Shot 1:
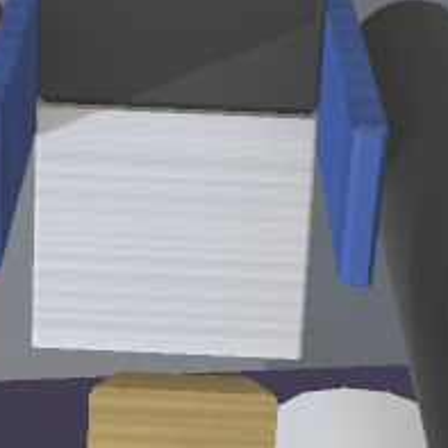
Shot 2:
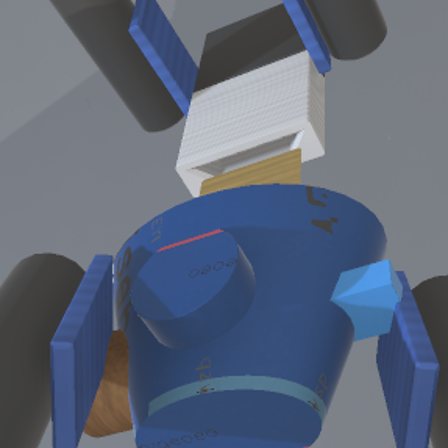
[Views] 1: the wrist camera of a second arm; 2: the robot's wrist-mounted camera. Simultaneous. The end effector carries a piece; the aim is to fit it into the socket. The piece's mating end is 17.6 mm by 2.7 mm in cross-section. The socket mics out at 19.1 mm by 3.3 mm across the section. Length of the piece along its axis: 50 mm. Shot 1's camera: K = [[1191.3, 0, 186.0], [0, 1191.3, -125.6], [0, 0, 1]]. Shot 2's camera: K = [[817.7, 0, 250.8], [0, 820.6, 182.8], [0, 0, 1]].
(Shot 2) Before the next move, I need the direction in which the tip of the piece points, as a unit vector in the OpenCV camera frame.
[0.07, -0.62, 0.78]
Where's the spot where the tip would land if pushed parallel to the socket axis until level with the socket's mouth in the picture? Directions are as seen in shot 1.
(186, 338)
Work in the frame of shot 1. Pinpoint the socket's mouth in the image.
(167, 329)
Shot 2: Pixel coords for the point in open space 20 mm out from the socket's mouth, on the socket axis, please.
(239, 242)
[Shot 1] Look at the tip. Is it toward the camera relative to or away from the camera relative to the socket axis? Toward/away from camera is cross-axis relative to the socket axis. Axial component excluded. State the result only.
toward
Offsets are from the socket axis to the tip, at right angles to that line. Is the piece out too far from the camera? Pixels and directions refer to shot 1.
No
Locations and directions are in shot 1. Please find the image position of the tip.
(184, 382)
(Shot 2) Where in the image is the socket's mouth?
(249, 161)
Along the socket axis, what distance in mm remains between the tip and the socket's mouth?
4.7 mm
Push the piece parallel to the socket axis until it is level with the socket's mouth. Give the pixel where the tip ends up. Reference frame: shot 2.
(256, 152)
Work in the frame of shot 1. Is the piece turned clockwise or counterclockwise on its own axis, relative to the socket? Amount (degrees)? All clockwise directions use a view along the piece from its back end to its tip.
0°
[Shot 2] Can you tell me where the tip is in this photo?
(254, 169)
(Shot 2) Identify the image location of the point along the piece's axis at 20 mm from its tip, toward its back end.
(245, 255)
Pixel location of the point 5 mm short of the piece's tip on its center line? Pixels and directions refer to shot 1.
(182, 429)
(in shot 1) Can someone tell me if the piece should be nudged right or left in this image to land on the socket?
It should be nudged left.
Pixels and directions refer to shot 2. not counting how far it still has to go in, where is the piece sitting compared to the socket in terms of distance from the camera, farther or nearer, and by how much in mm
nearer, 1.9 mm
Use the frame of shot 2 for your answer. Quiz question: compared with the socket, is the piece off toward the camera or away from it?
Toward it
